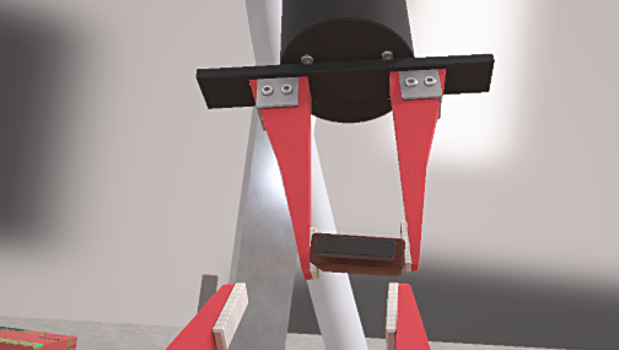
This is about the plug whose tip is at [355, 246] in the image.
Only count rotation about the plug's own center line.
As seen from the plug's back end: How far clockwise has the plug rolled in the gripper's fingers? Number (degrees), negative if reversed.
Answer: -9
